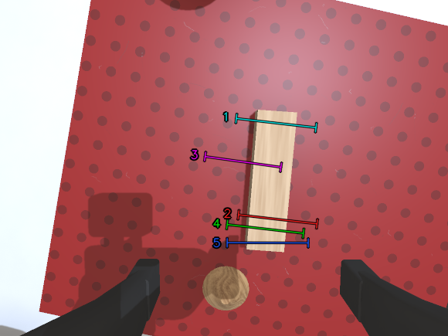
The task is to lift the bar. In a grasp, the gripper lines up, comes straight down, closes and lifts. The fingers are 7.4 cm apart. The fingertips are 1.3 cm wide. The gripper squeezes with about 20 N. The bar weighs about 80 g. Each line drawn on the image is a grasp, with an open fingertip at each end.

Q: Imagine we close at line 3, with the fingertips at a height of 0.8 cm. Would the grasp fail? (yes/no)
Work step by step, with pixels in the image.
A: Open fingertips: (205, 156) and (280, 167)
Way in: a finger hits the bar at (290, 178).
Answer: yes
